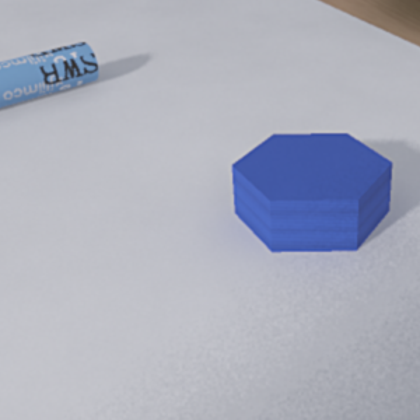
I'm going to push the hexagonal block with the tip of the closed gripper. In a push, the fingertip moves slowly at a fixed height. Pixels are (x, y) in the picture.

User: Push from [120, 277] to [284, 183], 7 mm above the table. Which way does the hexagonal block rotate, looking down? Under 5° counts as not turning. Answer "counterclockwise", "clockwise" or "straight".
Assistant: clockwise
